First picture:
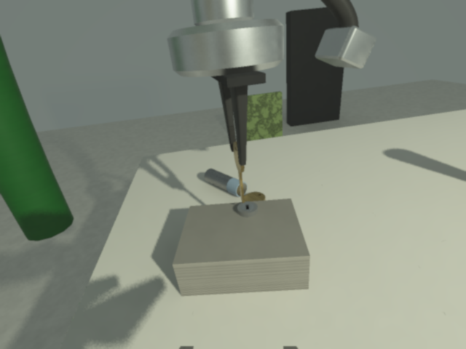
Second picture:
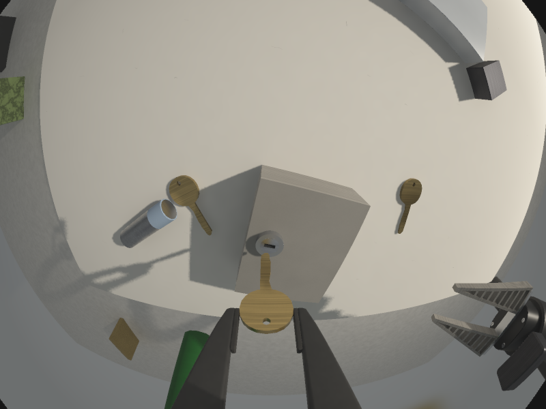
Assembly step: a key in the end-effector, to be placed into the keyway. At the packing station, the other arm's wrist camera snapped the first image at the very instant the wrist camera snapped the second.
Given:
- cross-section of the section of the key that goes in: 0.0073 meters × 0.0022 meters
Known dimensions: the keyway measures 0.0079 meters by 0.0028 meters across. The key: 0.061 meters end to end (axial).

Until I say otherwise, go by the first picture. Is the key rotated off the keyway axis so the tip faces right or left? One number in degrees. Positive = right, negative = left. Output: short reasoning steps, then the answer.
Tip at [243, 202]
30 mm back along its center line: [240, 174]
If it were straight, that would be at [240, 174]
The difference has a component of 0.0 px right
At about 1.09 px/mm, that's 0.0 / 1.09 = 0.0 mm
Its back end leans asin(0.0 / 30) = 0° that way
So: 0
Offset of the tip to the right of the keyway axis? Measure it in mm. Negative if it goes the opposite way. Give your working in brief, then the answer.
Tip at [243, 202], keyway at [247, 207]
Gap along the axis ≈ 4.9 mm
Pushed straight in, it lands at [243, 206]
Its miss has a component of 3.8 px left
Scale that way ≈ 1.03 px/mm
Offset = 3.8 / 1.03 = 3.7 mm
So: -3.7
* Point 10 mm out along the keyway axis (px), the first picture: [246, 198]
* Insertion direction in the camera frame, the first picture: [0.10, 0.88, 0.46]
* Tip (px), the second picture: [266, 254]
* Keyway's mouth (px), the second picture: [269, 246]
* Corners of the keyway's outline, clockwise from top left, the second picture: [264, 243], [275, 245], [274, 248], [263, 246]
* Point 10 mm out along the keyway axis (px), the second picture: [269, 254]
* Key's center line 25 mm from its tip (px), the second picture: [266, 279]
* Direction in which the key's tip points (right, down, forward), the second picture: [0.00, -0.42, 0.91]
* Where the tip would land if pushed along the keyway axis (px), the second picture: [266, 249]
